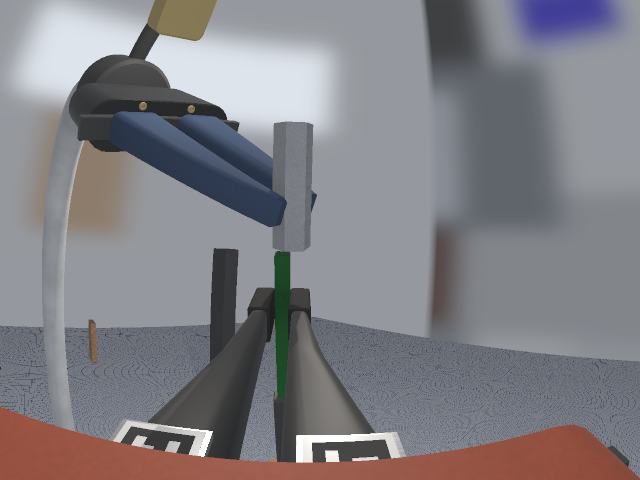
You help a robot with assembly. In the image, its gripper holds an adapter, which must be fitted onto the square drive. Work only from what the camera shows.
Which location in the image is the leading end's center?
(291, 247)

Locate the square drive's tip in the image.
(282, 252)

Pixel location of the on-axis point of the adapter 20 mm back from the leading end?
(292, 198)

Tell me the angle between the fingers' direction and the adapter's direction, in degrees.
69 deg

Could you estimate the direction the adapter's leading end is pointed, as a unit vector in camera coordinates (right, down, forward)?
[-0.03, 0.97, 0.22]

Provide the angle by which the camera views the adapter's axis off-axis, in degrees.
76 deg

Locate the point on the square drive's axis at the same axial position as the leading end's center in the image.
(282, 247)

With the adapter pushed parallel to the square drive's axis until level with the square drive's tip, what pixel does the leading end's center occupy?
(291, 252)

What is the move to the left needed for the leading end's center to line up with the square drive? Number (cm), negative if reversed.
0.36

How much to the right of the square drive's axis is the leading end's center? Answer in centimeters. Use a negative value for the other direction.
0.36

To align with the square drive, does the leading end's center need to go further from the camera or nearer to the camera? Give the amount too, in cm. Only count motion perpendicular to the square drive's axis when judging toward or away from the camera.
nearer, 0.05 cm

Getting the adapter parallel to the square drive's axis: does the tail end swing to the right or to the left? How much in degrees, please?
0 deg

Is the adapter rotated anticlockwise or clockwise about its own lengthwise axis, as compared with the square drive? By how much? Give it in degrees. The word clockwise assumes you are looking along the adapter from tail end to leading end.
clockwise, 19 deg

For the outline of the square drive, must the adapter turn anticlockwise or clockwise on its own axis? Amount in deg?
anticlockwise, 19 deg
